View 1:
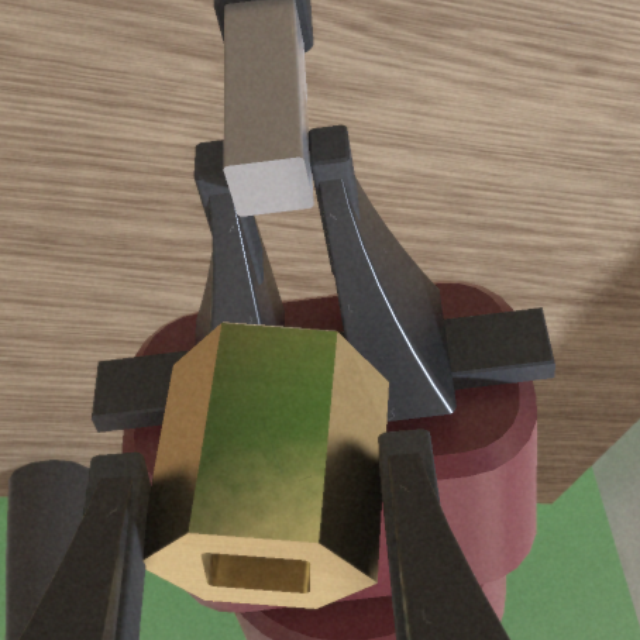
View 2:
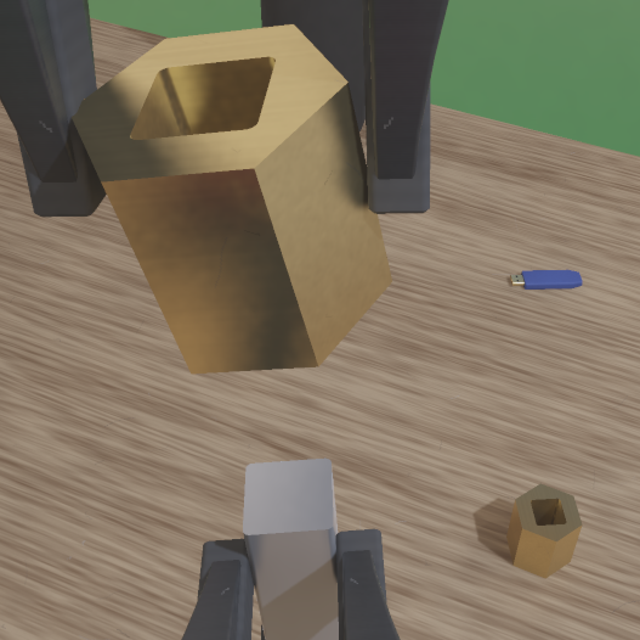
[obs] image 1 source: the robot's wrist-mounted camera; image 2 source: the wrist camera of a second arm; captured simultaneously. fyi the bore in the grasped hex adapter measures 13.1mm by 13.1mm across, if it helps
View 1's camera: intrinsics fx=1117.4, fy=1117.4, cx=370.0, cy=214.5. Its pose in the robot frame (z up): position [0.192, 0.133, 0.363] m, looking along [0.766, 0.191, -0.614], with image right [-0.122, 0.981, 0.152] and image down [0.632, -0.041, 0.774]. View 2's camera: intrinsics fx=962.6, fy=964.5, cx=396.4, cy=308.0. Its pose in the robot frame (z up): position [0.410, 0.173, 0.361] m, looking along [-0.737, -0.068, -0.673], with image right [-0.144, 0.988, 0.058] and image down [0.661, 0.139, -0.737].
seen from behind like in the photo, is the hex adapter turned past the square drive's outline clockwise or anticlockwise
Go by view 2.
clockwise

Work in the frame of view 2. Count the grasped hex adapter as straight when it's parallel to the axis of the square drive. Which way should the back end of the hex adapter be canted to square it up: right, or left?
It should be canted right.

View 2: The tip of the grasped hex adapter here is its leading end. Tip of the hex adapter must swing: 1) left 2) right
1

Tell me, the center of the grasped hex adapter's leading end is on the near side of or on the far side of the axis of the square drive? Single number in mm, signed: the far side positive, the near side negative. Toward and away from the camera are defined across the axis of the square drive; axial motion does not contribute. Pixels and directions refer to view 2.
2.9

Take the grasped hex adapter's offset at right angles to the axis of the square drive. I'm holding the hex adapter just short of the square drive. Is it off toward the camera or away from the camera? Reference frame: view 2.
It's off away from the camera.

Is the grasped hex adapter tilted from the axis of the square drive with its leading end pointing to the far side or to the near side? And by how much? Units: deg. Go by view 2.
1.6° to the far side

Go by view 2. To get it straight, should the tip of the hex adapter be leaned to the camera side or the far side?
Lean it 1.6° to the camera side.
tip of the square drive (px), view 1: (269, 187)
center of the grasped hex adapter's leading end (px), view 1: (281, 371)
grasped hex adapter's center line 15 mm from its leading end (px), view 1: (269, 475)
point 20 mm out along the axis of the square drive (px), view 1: (272, 290)
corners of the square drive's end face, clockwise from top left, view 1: (222, 166), (303, 156), (314, 207), (238, 217)
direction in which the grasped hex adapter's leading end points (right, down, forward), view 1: [0.06, -0.81, 0.58]
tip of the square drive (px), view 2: (288, 495)
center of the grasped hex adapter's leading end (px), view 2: (272, 291)
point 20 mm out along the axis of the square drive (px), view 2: (274, 400)
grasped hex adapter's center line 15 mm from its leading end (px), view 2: (239, 195)
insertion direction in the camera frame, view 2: [0.02, 0.74, 0.67]
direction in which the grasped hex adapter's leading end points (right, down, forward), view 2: [0.16, 0.70, 0.70]
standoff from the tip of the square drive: 36.0 mm
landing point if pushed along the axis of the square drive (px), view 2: (297, 477)
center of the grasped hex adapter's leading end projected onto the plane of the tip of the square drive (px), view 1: (274, 174)

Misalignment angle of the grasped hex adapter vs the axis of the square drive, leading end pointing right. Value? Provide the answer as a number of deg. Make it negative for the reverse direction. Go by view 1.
7.9
